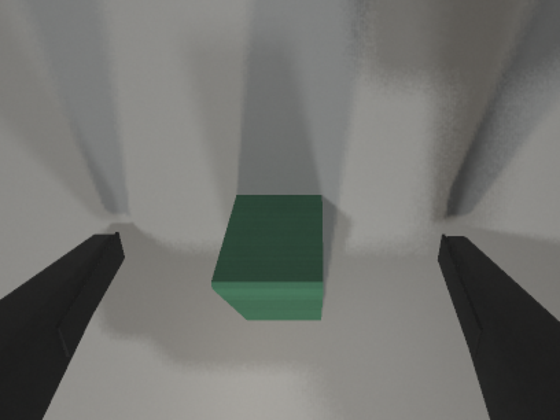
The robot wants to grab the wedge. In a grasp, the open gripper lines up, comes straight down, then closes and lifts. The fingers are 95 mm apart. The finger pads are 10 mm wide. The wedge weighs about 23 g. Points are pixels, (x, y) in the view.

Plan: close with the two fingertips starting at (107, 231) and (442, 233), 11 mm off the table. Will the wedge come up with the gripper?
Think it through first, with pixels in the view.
Way in: clear.
The fingers overlap it by 26 mm from their tips.
Width at the pads: 25 mm
Once gripped, the pads press on it head-on.
Weight: about 23 g
Center of mass: (278, 269), 12 mm horizontally from the middle of where it's gripped
The pads can hold that.
Answer: Yes
